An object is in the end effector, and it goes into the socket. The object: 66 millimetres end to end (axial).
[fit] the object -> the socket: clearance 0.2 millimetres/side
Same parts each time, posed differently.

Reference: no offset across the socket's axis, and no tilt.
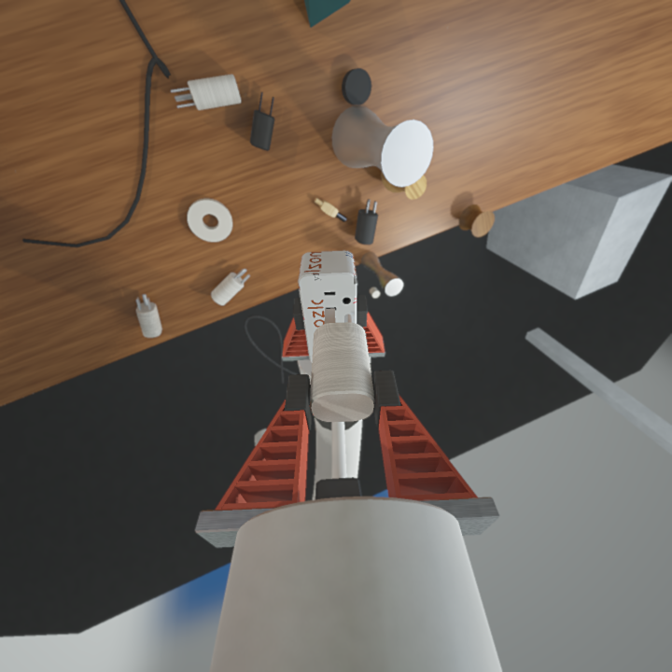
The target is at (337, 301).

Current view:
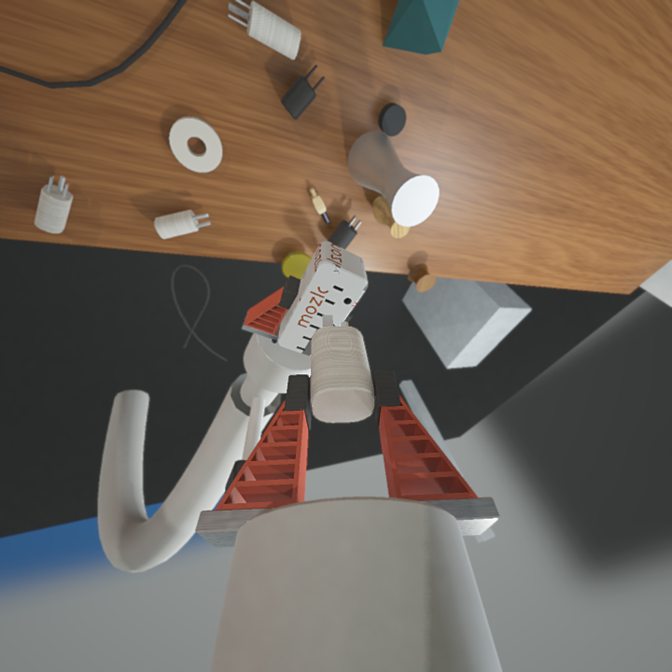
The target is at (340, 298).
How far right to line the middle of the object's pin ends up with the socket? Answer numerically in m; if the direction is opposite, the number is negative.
0.004

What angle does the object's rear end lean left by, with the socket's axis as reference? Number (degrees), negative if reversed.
-2

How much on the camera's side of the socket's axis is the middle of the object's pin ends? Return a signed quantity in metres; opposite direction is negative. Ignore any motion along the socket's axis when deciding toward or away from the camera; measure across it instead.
-0.002

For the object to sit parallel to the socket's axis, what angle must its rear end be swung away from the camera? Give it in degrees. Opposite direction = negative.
6

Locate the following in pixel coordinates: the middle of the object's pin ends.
(335, 323)

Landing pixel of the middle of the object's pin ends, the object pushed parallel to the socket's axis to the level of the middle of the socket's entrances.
(334, 300)

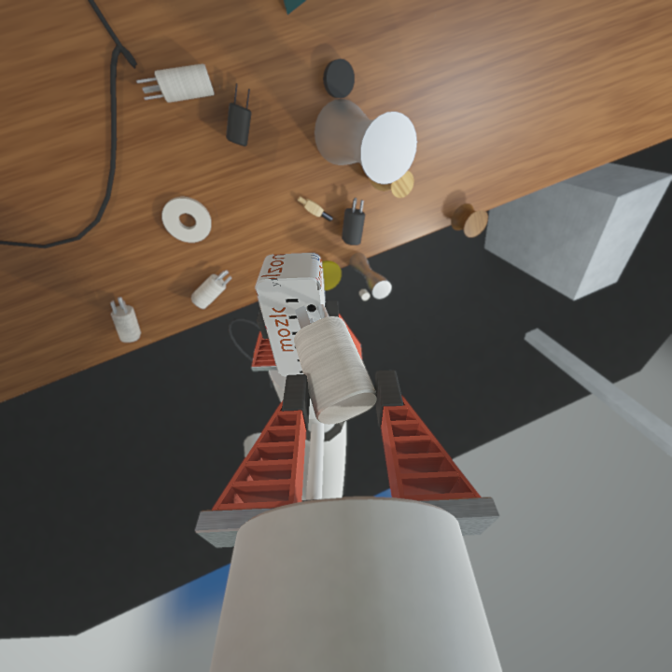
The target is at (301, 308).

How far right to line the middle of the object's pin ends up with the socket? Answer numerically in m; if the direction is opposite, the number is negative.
-0.006

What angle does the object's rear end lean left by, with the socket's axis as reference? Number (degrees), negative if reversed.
-18

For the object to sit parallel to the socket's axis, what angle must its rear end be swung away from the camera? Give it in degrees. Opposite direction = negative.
-6

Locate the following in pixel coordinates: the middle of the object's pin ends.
(311, 310)

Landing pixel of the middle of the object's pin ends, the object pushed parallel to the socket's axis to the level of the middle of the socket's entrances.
(311, 308)

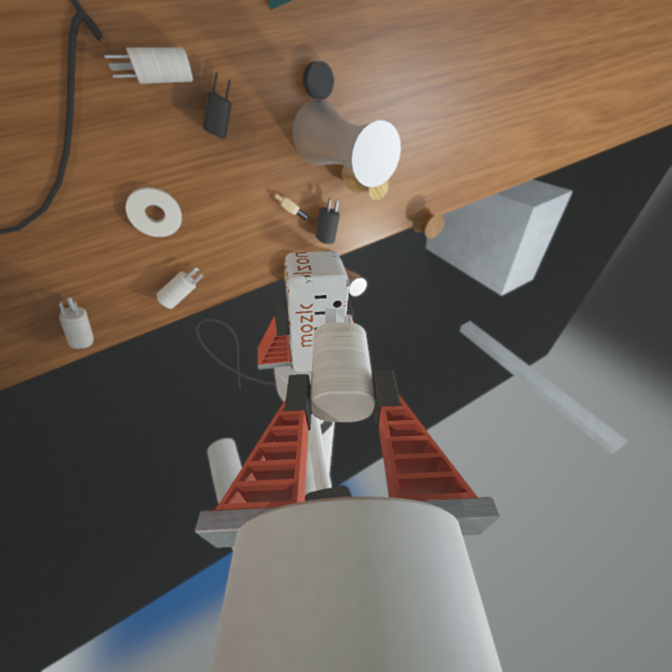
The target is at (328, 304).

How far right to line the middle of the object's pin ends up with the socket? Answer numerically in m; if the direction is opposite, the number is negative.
-0.004

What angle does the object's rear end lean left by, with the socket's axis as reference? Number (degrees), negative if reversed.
9

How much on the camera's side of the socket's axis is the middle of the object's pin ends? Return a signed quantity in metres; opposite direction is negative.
-0.005

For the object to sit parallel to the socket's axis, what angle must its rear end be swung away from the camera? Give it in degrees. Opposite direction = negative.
3

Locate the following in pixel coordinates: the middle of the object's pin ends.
(338, 317)

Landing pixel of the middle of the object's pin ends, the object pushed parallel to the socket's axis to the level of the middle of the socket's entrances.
(336, 308)

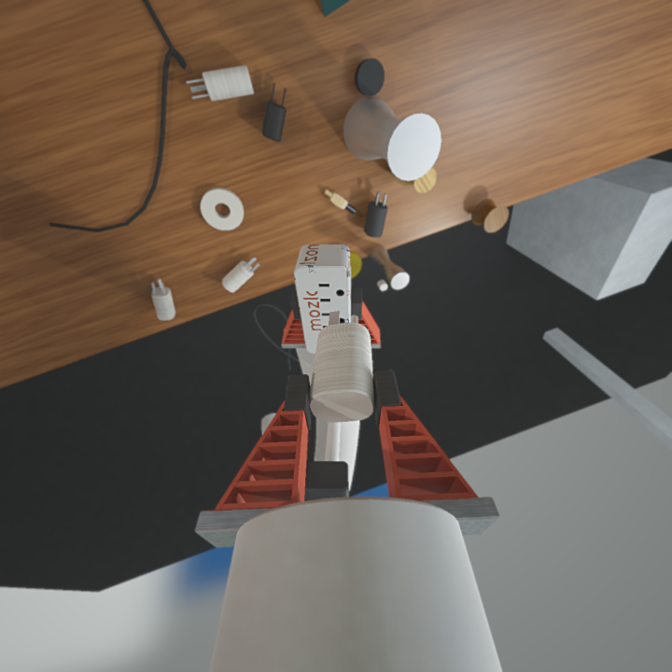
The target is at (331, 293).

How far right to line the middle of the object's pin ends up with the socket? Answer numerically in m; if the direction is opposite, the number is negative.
-0.010

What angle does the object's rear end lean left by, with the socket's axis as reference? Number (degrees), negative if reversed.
0

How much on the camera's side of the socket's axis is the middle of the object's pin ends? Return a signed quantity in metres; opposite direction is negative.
0.001

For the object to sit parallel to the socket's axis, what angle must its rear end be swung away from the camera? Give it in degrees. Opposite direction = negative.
3

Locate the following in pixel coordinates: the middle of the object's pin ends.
(344, 318)

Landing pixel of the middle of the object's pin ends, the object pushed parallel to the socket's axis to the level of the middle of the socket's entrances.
(345, 293)

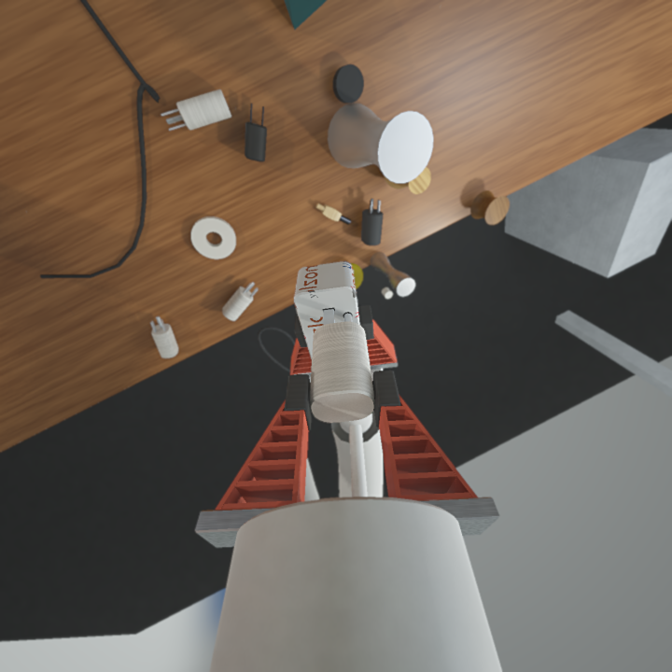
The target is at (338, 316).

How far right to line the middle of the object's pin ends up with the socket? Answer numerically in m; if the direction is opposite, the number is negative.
0.000

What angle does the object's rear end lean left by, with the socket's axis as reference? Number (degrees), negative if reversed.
0

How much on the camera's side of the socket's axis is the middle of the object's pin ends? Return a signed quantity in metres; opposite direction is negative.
0.000

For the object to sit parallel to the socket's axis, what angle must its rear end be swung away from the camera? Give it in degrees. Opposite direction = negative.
0

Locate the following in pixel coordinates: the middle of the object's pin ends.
(338, 317)

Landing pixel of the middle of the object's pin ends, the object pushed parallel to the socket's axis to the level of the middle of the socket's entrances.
(338, 316)

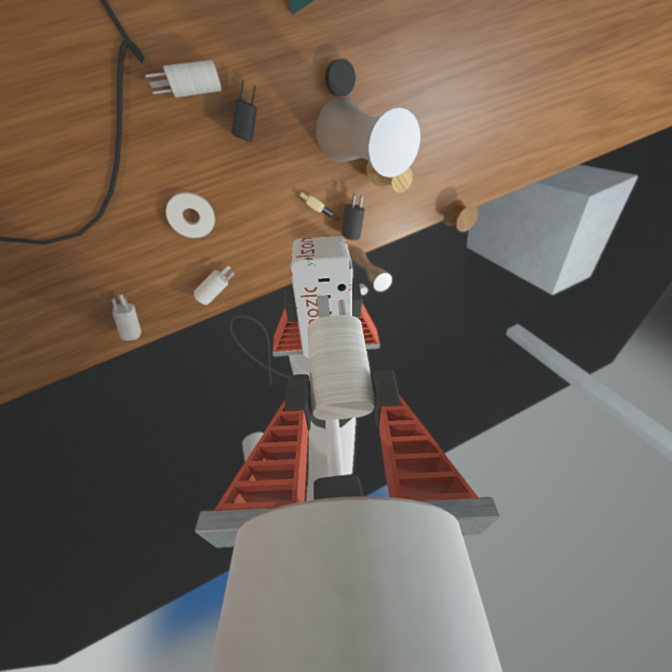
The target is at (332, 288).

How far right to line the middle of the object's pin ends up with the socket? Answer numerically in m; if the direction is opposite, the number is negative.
0.002

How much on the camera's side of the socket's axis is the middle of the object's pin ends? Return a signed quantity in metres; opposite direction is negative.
0.001

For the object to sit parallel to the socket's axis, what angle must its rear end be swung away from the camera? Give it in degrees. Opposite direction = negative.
-14

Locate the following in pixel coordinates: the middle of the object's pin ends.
(331, 302)

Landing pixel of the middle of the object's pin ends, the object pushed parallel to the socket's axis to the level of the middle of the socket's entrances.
(329, 287)
